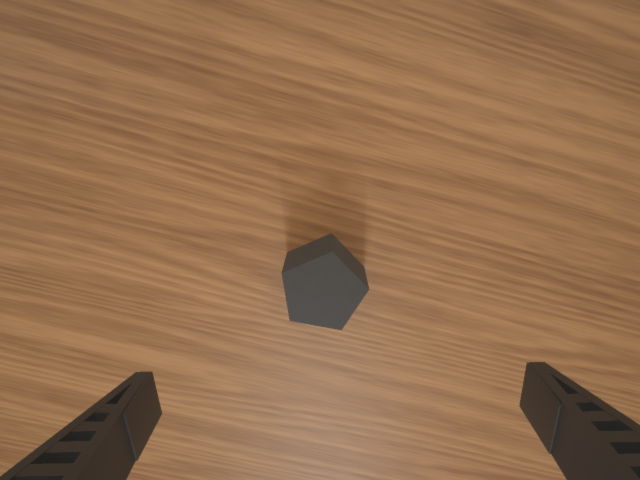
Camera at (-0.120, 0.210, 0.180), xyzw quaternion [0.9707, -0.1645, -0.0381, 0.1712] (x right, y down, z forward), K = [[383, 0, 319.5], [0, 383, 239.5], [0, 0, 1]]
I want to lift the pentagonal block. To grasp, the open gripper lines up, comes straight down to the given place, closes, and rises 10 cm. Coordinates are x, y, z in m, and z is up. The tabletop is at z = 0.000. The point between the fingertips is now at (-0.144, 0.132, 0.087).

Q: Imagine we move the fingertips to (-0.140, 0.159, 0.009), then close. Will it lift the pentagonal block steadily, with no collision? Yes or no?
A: No
